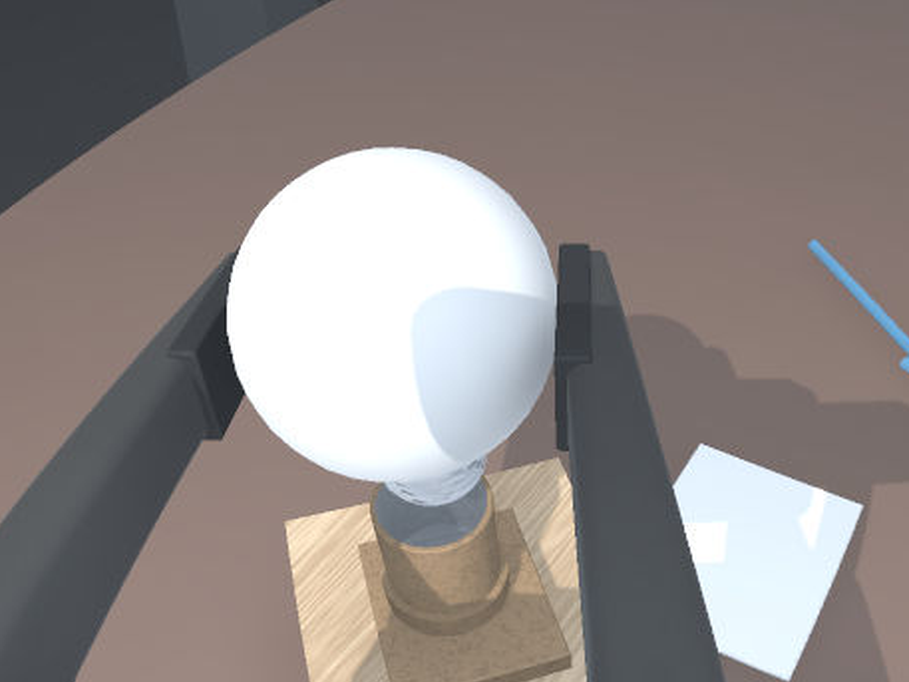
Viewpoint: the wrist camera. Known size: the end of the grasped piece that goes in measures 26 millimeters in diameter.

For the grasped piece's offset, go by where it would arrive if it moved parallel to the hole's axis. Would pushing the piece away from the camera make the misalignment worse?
Yes

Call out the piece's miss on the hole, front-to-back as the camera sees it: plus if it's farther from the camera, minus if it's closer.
+4 mm

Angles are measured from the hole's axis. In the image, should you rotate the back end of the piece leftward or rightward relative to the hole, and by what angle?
Rightward, 3°

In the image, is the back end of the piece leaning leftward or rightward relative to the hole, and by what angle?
Leftward, 3°

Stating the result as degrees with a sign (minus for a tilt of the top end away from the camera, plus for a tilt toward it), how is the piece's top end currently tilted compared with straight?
+19°

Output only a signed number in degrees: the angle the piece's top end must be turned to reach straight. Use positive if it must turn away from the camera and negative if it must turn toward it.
19

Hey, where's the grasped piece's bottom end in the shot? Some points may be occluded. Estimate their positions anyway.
(432, 456)

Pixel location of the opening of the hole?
(431, 501)

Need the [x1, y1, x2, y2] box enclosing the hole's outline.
[375, 460, 487, 547]

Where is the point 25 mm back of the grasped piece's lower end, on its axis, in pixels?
(418, 406)

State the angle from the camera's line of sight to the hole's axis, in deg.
40

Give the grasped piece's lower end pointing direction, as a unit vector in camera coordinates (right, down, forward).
[-0.04, 0.57, 0.82]

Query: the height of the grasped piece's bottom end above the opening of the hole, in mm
11

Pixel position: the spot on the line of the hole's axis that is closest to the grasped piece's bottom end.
(425, 471)

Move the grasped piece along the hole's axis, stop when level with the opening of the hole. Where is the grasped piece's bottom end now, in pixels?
(437, 486)

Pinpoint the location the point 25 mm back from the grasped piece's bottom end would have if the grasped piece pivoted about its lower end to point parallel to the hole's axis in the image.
(419, 375)
